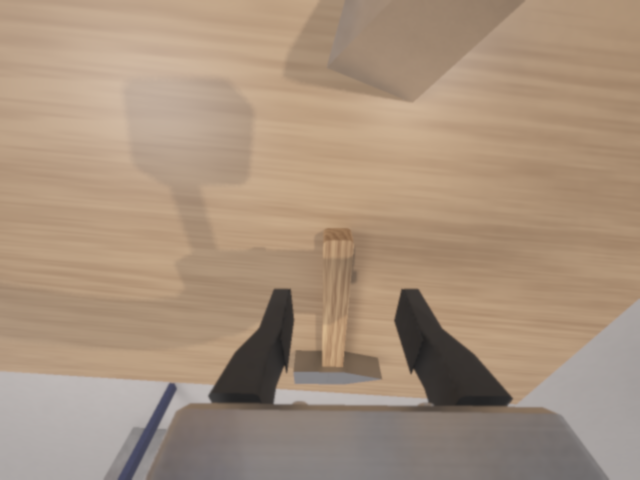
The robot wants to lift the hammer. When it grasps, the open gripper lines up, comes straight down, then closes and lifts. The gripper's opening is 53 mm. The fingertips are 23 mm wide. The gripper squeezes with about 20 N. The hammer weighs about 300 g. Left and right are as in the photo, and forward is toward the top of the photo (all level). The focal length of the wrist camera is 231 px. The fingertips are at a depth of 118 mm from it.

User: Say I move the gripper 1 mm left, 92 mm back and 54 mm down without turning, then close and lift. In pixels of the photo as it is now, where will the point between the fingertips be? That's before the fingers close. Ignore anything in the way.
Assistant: [333, 329]

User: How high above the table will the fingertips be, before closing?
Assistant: 7 mm

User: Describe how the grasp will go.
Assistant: It's held firmly, and lifts cleanly.

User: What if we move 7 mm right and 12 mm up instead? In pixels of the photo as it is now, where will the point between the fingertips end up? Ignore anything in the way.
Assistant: [361, 325]

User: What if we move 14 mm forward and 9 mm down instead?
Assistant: [345, 272]
